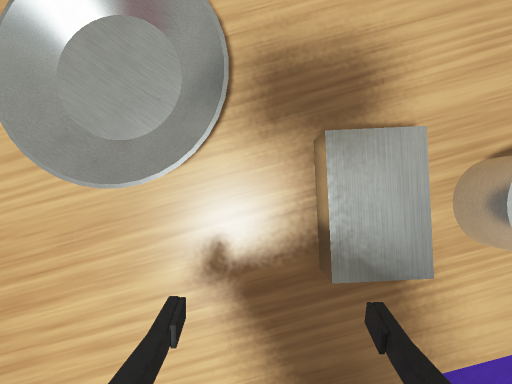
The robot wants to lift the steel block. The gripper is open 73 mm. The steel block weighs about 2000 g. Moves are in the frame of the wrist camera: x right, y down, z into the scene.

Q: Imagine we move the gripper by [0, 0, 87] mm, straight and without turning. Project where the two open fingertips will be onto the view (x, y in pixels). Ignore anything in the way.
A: [210, 265] and [325, 268]

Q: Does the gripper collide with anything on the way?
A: Yes.

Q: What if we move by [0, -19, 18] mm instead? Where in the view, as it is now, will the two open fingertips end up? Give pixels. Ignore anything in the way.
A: [193, 253] and [353, 257]

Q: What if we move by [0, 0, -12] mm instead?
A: [180, 316] and [374, 321]

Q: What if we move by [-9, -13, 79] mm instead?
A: [194, 247] and [313, 250]

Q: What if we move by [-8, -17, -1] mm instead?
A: [164, 264] and [345, 269]
